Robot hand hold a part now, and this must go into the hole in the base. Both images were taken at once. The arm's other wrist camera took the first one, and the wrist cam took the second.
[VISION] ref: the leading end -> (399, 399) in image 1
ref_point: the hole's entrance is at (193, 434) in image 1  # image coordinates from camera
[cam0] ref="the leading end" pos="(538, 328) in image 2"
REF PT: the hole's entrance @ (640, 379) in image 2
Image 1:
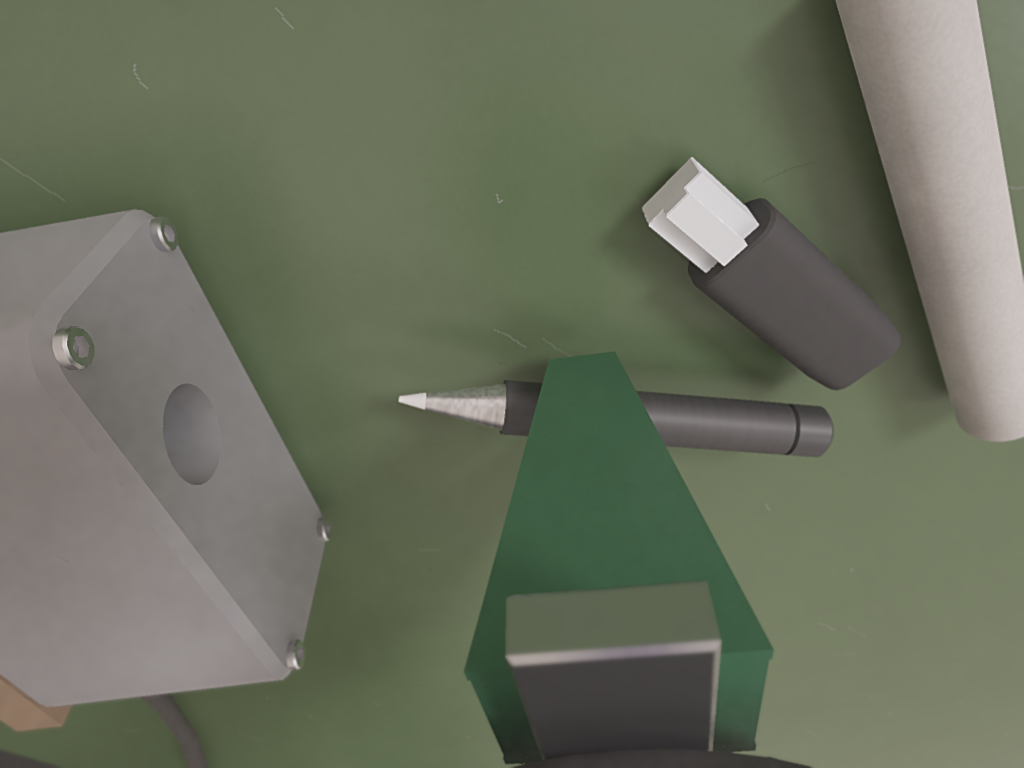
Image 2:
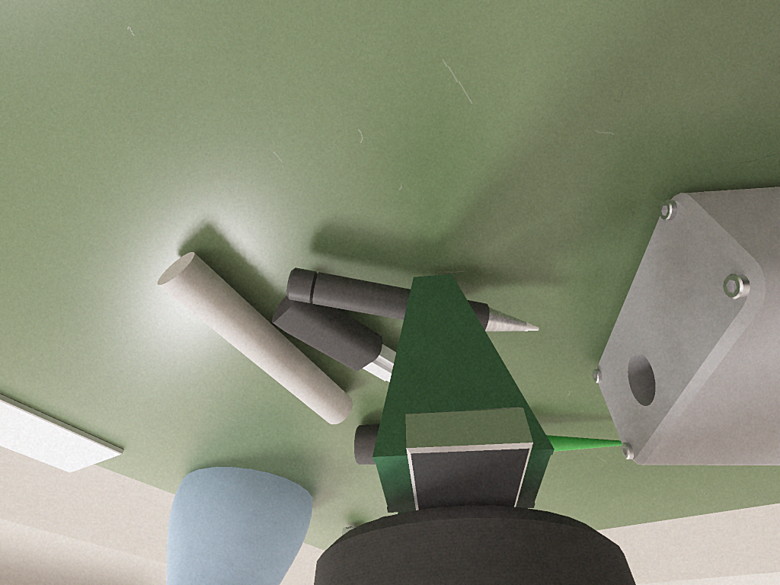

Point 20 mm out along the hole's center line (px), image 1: (306, 417)
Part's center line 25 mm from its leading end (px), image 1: (526, 408)
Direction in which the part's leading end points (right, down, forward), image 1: [-0.99, -0.08, -0.12]
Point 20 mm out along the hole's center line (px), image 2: (578, 380)
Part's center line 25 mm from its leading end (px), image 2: (470, 316)
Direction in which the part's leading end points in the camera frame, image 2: [0.98, 0.18, 0.09]
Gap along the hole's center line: 31.8 mm
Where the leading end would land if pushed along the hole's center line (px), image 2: (633, 325)
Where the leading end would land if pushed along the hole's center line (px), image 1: (242, 422)

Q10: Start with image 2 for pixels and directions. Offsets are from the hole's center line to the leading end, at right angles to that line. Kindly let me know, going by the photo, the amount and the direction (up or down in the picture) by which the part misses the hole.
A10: Up, 17.9 mm

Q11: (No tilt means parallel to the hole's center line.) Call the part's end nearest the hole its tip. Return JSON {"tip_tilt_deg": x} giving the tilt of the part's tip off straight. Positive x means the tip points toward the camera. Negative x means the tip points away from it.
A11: {"tip_tilt_deg": -14}

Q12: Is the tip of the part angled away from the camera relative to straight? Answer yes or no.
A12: yes

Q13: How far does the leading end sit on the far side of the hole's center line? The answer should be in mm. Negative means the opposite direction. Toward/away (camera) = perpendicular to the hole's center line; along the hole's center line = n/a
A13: +0.4
